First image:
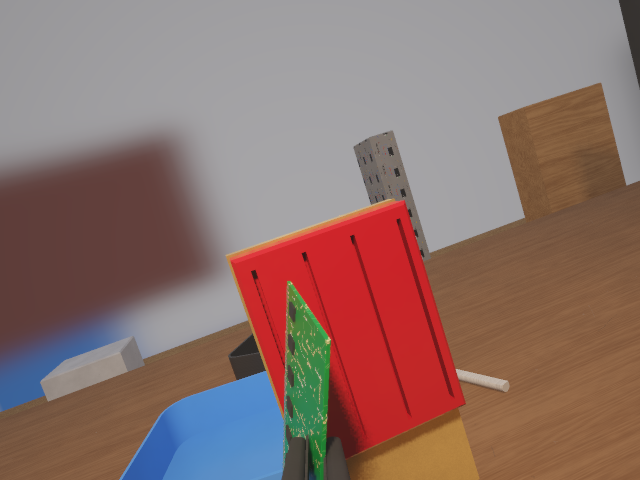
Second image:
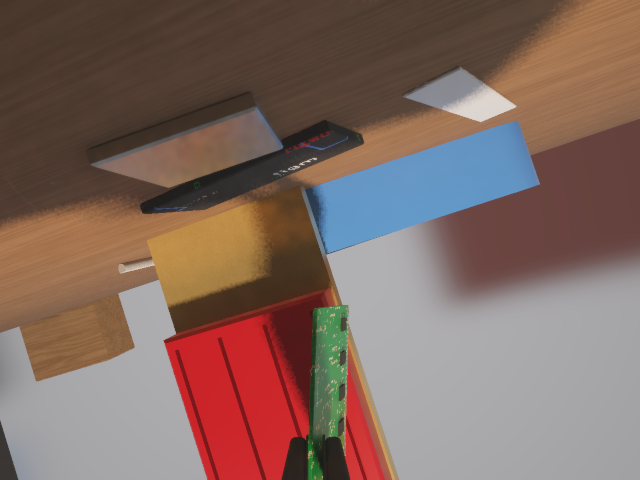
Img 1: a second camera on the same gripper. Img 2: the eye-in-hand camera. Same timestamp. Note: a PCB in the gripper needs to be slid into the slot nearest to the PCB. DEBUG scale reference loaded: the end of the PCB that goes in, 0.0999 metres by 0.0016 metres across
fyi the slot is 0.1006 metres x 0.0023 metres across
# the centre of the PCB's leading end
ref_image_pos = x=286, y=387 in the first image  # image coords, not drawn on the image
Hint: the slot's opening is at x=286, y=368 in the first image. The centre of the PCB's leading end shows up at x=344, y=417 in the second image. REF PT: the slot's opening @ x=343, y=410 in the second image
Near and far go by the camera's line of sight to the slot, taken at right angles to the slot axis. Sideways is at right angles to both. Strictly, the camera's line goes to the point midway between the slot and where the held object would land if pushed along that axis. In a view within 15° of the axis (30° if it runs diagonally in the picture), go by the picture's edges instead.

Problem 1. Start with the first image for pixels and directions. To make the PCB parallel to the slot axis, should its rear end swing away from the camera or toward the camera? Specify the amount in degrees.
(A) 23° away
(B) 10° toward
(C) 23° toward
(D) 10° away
B

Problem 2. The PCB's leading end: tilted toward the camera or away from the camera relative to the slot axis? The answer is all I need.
toward

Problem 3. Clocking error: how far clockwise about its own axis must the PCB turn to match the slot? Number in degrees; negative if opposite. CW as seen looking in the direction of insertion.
-18

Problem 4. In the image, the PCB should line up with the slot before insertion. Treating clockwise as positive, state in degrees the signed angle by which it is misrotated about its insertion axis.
+18°

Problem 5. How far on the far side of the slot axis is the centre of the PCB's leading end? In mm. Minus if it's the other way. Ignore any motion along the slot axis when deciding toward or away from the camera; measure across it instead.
2.3

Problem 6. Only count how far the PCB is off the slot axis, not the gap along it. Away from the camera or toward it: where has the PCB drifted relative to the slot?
Away from it

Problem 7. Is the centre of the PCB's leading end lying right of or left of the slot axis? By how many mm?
left, 4.0 mm
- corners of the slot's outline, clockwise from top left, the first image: x=252, y=275, x=256, y=273, x=319, y=456, x=315, y=458
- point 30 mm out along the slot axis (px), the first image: x=298, y=392
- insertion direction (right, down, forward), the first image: [-0.22, -0.04, 0.98]
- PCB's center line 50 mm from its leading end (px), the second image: x=315, y=457
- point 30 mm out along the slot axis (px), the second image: x=332, y=441
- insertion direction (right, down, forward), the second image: [0.22, -0.05, 0.97]
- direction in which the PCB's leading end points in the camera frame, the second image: [0.26, 0.13, 0.96]
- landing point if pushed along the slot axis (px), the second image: x=349, y=403
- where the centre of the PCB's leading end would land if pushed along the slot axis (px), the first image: x=281, y=376
